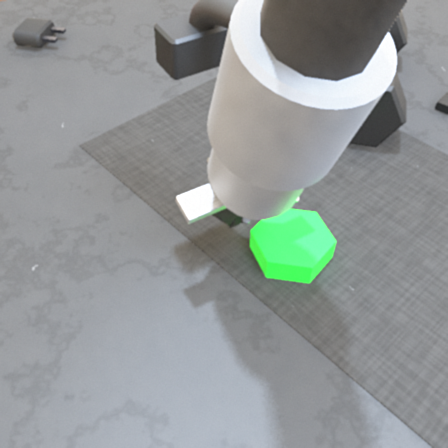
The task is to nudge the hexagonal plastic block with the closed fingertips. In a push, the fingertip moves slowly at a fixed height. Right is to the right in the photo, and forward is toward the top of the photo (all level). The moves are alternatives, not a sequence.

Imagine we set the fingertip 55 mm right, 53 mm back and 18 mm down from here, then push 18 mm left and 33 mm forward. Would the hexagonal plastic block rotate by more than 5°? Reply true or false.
true

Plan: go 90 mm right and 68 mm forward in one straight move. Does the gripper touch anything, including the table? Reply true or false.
false

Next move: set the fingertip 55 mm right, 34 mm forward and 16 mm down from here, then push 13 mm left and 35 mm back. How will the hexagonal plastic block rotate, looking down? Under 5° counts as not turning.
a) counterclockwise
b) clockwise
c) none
c

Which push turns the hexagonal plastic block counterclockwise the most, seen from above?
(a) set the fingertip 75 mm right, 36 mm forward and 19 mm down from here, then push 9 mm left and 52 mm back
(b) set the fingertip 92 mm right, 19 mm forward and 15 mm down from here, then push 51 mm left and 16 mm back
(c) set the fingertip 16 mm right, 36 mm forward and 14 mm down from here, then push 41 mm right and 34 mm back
(b)

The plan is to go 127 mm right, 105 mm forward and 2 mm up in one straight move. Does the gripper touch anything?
Yes.

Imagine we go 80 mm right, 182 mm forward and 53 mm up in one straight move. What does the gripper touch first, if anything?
Nothing

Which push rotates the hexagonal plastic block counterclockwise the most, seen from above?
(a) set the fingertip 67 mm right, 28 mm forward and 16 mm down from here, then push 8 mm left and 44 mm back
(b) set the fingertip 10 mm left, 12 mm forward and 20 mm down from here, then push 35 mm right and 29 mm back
(b)

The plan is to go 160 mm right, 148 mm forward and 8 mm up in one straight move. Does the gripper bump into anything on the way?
Yes.

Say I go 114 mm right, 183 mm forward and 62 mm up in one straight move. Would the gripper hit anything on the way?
No.
